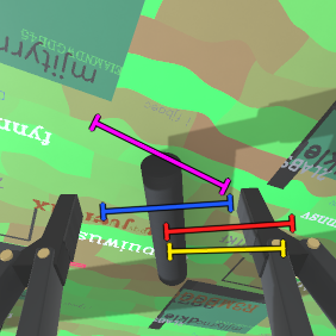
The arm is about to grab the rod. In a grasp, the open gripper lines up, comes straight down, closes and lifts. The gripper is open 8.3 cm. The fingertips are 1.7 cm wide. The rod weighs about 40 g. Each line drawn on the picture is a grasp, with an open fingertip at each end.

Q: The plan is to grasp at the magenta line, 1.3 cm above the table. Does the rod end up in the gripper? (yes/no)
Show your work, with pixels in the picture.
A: Open fingertips: [94, 122] and [224, 186]
Way in: clear.
The fingers overlap it by 1.0 cm from their tips.
They meet a corner or a slope.
That's too steep for friction to hold.
Answer: no
